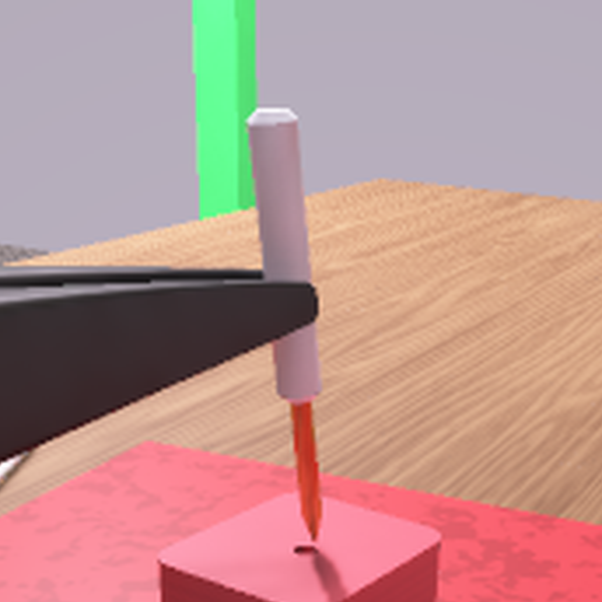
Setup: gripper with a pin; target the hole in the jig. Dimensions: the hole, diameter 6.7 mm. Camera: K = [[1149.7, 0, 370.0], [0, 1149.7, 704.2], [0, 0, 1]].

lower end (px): (314, 542)
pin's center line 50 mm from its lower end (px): (296, 357)
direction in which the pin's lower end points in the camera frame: [0.07, 0.83, 0.56]
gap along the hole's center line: 1.1 mm
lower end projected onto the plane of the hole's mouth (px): (314, 546)

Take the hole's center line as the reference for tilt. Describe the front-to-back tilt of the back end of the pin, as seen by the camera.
Leaning toward the camera

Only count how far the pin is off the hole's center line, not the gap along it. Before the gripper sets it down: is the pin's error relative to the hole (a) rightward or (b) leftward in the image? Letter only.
a

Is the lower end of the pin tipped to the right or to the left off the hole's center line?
right

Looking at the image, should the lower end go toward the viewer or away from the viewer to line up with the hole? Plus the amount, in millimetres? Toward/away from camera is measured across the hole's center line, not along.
Unclear from this view: probably between 9.0 mm toward and 1.0 mm away. A closer look or another angle would help.
